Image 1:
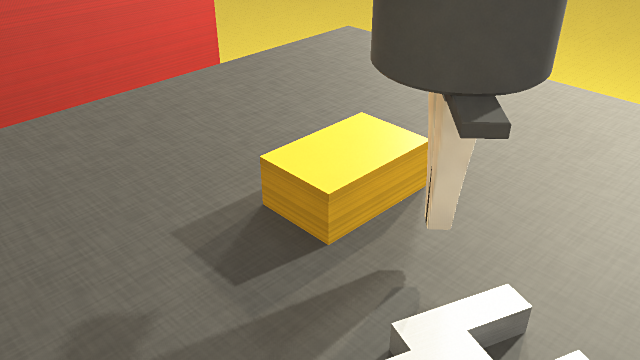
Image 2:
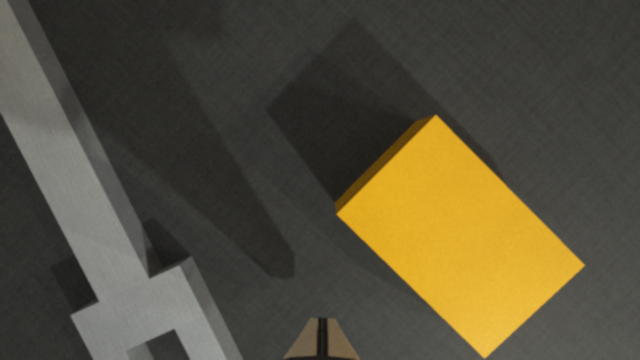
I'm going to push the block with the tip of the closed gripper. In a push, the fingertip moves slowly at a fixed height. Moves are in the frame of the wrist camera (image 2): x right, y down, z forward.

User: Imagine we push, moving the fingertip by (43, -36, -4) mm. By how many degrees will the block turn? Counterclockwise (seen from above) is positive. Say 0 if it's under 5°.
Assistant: 0

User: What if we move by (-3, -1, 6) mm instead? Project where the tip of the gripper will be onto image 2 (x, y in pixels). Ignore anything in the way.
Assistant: (316, 322)

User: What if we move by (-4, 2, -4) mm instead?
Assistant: (314, 338)
